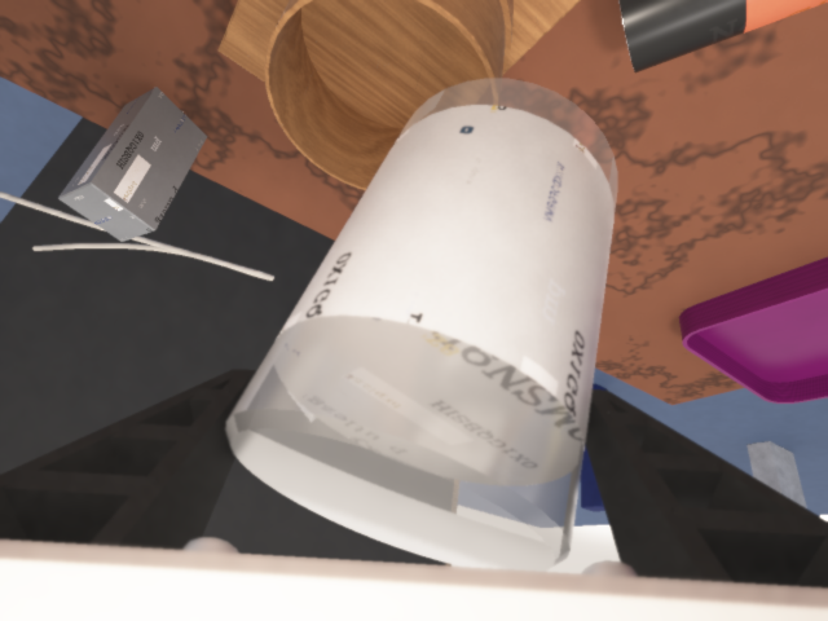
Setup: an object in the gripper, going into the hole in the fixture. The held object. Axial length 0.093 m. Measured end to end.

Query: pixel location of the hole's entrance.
x=381, y=110
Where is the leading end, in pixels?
x=501, y=183
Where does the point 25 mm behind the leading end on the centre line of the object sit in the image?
x=479, y=243
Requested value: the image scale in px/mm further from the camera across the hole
2.8
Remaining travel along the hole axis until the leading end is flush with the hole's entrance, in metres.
0.0245 m
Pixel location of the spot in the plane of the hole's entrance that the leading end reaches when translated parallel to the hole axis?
x=505, y=126
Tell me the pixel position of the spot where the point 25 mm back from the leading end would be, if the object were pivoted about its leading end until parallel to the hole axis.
x=495, y=252
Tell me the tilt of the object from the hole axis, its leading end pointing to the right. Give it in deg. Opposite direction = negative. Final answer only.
+11
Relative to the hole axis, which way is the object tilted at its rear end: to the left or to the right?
Left
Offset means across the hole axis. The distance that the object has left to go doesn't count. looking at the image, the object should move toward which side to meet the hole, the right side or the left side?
the left side
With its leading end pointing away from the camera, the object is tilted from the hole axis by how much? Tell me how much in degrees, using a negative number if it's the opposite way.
+4
